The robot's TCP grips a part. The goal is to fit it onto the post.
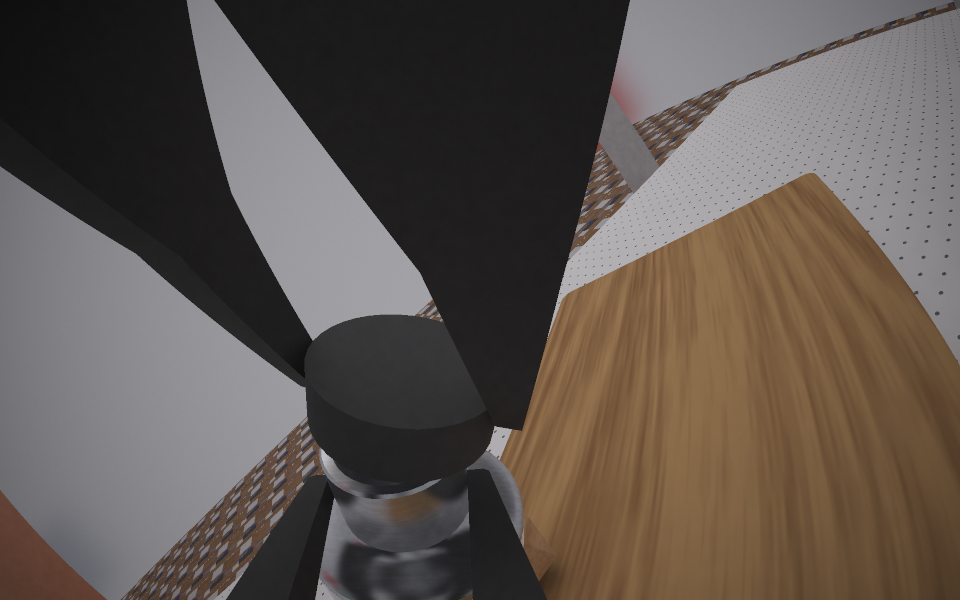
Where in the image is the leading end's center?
(400, 414)
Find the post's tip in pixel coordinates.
(389, 439)
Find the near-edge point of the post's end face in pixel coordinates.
(402, 492)
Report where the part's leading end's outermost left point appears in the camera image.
(307, 416)
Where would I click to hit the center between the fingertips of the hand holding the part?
(405, 398)
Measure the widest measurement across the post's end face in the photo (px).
141
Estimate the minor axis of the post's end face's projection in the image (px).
97
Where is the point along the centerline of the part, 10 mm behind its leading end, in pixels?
(405, 369)
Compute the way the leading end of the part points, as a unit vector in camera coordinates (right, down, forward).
[-0.16, 0.90, 0.41]
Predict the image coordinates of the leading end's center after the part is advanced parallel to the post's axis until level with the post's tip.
(407, 442)
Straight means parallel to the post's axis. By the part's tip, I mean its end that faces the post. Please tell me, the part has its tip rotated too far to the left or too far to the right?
Too far to the left.
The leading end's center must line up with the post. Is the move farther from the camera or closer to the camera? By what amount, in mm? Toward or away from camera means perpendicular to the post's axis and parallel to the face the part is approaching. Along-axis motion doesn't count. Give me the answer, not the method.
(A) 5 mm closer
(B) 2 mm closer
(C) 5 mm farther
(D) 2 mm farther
D
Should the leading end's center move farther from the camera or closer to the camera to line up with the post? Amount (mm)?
2 mm farther
